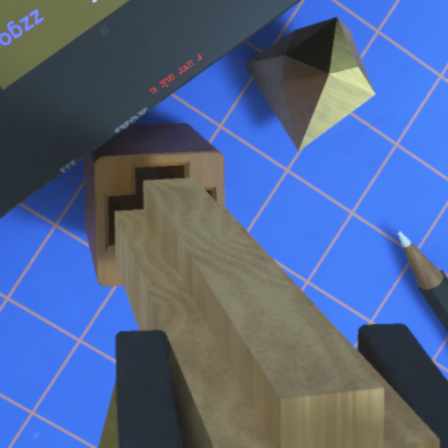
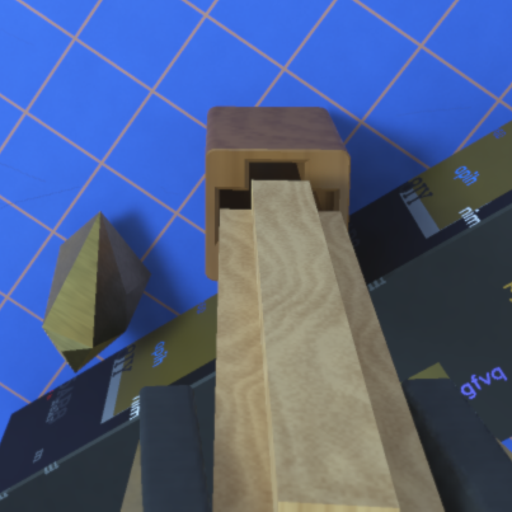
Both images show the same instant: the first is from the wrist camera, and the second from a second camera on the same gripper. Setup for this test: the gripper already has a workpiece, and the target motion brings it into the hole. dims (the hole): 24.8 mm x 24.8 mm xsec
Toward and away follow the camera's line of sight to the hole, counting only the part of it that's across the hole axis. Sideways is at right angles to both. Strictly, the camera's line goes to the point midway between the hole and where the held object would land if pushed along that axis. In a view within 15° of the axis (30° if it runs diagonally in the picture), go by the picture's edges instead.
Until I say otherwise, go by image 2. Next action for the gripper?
It's lined up and straight, so slide it straight in.
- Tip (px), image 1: [169, 233]
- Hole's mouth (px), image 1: [161, 219]
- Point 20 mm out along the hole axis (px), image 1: [178, 249]
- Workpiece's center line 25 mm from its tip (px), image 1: [196, 277]
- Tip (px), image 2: [279, 236]
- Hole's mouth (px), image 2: [276, 217]
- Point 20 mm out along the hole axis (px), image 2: [283, 259]
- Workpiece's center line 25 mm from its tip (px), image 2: [288, 297]
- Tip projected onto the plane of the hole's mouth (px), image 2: [275, 217]
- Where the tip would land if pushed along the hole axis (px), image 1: [161, 219]
